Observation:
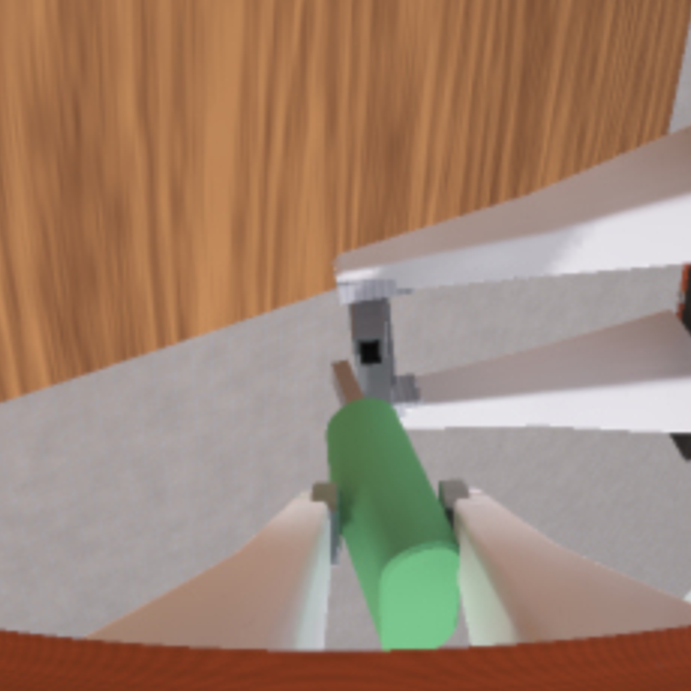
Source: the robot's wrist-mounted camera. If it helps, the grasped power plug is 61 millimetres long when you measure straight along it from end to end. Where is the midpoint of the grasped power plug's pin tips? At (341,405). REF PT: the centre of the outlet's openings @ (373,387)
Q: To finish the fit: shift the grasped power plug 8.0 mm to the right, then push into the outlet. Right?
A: No. Tilt the grasped power plug's tail end 15 degrees to the left, pivoting on its leading end. Turn it 4 degrees anticlockwise, as seen from its tail end. Then make that move, and guide it straight in.
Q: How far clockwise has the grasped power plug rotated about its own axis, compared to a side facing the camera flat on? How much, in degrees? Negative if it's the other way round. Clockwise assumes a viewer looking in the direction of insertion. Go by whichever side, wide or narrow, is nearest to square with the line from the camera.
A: 14
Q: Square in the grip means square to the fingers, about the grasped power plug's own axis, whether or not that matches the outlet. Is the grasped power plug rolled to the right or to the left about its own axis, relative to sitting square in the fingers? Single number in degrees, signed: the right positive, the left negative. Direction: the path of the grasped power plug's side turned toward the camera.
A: 0
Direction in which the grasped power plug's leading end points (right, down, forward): [-0.27, -0.47, 0.84]
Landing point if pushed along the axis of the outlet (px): (341,388)
